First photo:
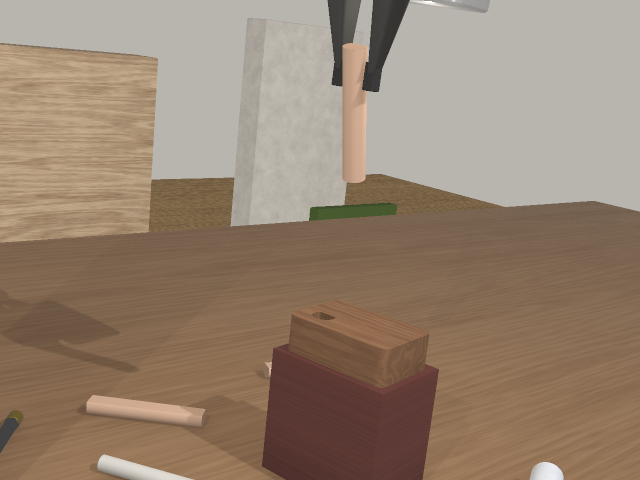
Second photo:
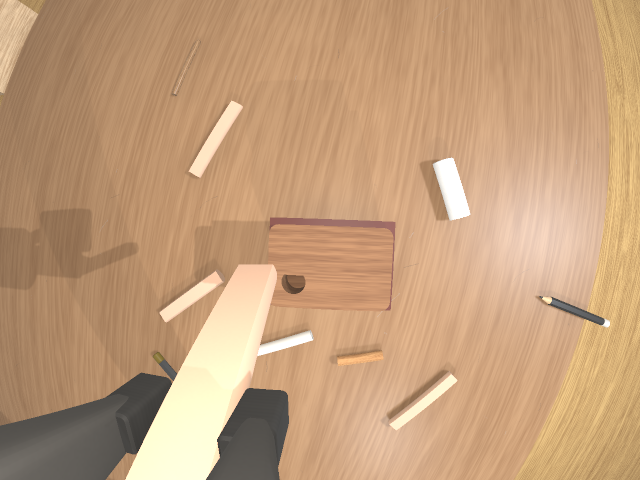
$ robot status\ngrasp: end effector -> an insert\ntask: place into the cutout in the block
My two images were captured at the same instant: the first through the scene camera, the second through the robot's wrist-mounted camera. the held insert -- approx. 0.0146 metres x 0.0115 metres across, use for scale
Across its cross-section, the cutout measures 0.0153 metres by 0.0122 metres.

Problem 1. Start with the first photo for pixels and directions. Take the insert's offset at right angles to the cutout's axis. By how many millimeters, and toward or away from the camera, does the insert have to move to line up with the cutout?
13.3 mm toward the camera.

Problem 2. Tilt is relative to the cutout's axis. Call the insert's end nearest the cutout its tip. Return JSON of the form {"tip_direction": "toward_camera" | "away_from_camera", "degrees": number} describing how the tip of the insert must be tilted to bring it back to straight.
{"tip_direction": "toward_camera", "degrees": 16}

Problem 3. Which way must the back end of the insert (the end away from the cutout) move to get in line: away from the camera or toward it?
Away from the camera

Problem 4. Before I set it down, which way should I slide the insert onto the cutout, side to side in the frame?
Left

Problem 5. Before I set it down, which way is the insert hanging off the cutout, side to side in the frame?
Right

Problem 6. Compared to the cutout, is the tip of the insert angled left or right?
Right.

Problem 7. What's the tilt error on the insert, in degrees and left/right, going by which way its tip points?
6° right

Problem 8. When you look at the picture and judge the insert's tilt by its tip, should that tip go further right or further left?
The tip should go further left.
